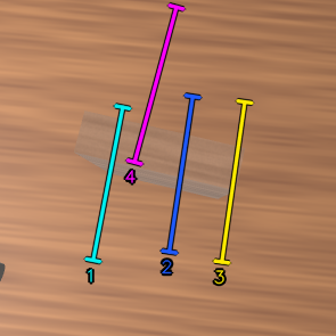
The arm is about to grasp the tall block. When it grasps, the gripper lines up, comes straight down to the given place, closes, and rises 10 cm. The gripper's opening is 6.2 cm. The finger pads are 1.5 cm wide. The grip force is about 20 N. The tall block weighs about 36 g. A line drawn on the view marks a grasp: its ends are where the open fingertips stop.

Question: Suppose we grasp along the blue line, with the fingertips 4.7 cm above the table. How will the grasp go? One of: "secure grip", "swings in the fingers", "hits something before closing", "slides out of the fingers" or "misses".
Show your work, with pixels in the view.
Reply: Open fingertips: (169, 251) and (192, 96)
Way in: clear.
The fingers overlap it by 2.8 cm from their tips.
Width at the pads: 1.6 cm
Once gripped, the pads press on it head-on.
Weight: about 36 g
Center of mass: (164, 163), 0.8 cm horizontally from the middle of where it's gripped
The pads can hold that.
Answer: secure grip
